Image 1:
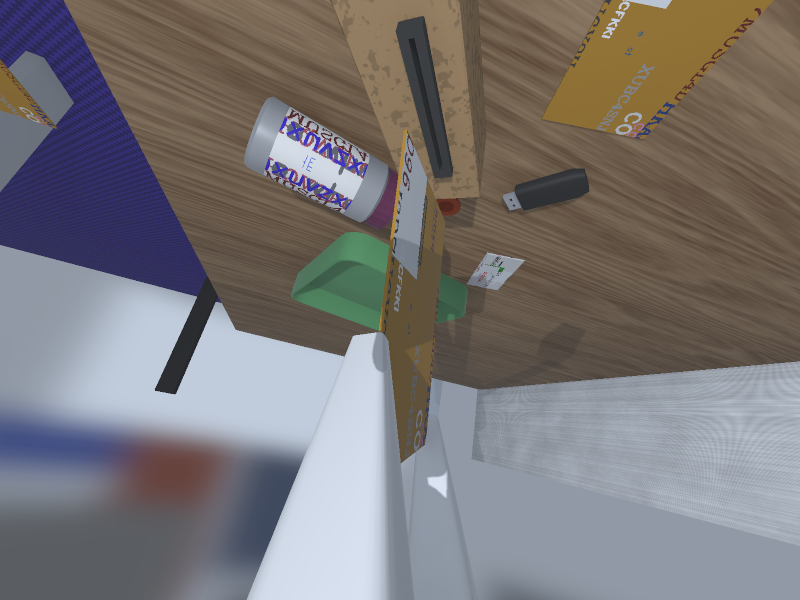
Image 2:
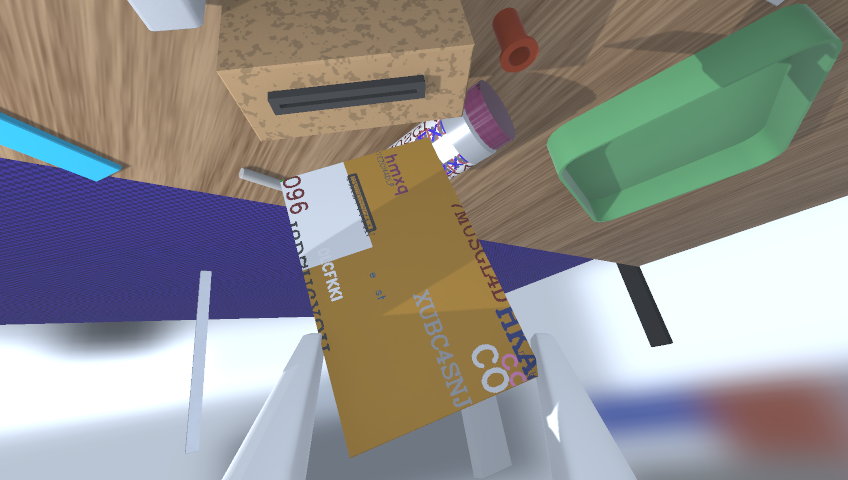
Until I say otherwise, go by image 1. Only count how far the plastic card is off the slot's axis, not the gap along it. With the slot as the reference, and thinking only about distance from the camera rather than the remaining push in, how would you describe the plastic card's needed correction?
Further from the camera
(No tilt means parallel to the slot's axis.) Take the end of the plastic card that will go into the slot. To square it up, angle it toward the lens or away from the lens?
Away from the lens
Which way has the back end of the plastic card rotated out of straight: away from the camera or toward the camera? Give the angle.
Away from the camera, 10°
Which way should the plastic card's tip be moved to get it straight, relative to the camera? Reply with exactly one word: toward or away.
away
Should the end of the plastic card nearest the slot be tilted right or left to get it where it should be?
right
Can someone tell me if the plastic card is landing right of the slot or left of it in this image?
It's landing right of it.
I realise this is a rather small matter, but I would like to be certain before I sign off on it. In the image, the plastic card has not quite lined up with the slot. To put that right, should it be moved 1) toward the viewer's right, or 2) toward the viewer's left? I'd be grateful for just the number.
2
